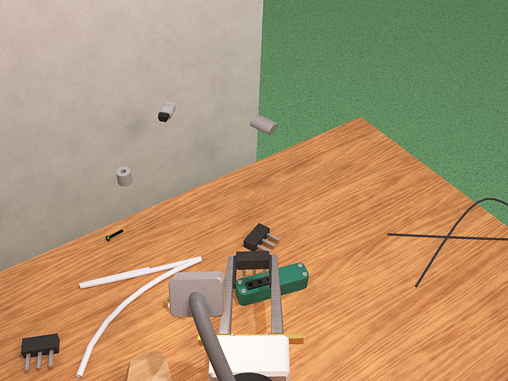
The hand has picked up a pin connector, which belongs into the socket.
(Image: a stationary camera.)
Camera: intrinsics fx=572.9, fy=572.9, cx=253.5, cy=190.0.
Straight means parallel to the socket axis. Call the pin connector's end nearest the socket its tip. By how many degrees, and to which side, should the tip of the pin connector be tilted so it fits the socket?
6° to the left
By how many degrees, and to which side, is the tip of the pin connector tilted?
6° to the right
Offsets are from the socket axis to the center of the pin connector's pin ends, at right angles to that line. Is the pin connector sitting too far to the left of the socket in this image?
Yes
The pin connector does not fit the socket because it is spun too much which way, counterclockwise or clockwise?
clockwise
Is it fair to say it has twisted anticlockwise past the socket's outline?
No
